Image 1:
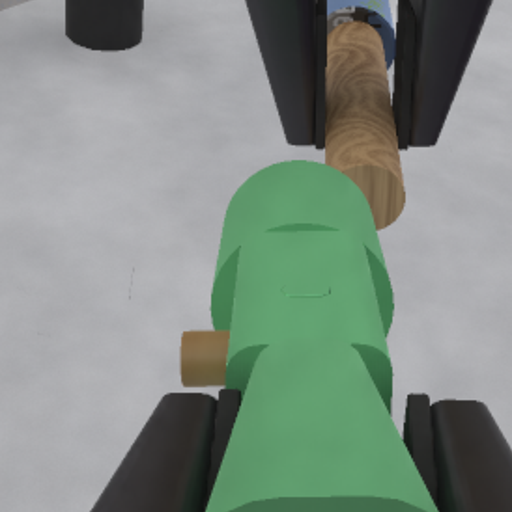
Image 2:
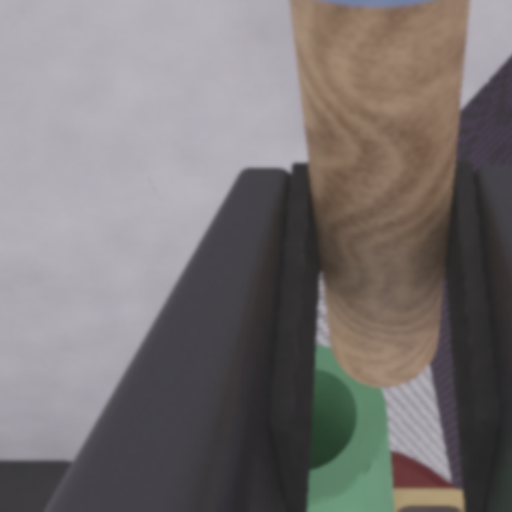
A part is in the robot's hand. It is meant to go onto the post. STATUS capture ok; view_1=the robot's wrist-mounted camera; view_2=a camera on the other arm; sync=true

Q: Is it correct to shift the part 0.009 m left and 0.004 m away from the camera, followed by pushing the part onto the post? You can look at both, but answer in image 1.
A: Not yet. That move goes the wrong way. Tilt the part's tail end 3 degrees left and 12 degrees away from the camera, pivoting on its leading end. Shift the part 0.009 m right and 0.004 m away from the camera. Then push it straight on.
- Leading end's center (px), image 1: x=298, y=231
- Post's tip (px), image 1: x=365, y=199
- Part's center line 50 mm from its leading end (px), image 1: x=311, y=488
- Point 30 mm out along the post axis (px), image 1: x=376, y=344
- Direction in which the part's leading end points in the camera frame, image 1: [-0.02, -0.36, 0.93]
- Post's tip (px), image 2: x=383, y=331
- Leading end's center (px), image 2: x=303, y=417
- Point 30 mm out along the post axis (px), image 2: x=384, y=435
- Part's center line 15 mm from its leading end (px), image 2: x=315, y=491
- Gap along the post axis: 0.013 m
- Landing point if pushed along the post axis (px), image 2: x=293, y=367
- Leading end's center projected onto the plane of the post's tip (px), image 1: x=300, y=176

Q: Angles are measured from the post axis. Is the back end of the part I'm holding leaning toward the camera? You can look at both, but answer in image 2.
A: Yes.

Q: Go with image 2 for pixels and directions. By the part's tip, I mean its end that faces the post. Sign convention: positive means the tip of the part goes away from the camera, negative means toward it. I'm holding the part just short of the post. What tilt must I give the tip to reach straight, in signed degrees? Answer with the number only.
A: -13
